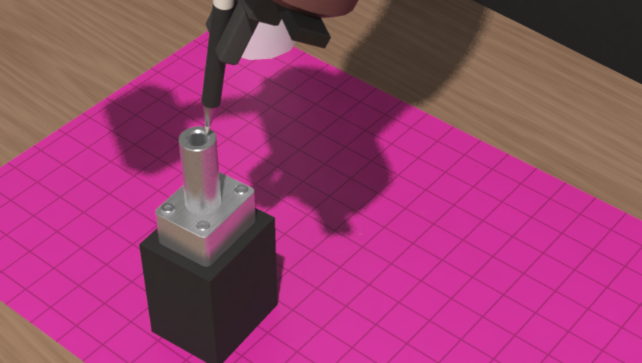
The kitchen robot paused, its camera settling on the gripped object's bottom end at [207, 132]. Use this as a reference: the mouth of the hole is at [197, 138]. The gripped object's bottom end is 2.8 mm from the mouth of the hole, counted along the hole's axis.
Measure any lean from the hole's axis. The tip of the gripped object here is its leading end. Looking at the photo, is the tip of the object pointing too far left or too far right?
It's pointing too far left.
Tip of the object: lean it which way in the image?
Right
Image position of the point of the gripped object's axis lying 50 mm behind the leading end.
[217, 53]
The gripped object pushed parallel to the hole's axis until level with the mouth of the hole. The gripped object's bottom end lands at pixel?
[207, 137]
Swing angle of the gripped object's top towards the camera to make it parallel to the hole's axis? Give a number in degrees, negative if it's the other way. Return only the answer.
-6.1
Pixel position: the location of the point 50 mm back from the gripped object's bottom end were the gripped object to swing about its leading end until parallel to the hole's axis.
[200, 46]
